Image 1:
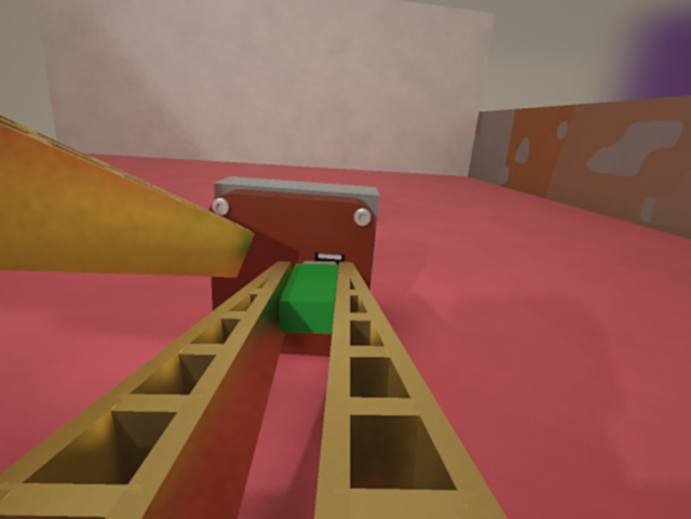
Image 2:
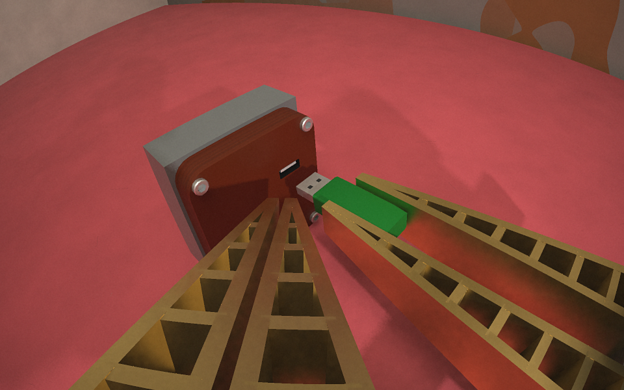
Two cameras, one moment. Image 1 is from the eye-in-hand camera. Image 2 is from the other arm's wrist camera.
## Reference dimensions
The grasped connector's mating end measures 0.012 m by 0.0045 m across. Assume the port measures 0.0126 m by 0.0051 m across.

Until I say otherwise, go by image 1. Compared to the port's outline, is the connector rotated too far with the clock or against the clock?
against
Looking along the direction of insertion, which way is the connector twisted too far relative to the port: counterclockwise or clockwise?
counterclockwise
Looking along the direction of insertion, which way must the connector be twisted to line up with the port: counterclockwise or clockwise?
clockwise
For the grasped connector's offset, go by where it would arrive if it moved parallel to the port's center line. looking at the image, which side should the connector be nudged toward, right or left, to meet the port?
right
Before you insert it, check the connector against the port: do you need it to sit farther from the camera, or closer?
Farther
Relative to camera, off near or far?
Near
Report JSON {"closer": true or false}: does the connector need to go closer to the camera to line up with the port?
{"closer": false}
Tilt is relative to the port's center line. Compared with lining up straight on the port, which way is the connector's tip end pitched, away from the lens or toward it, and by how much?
Away from the lens, 3°
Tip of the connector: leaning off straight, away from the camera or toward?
Away
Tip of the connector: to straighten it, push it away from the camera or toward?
Toward
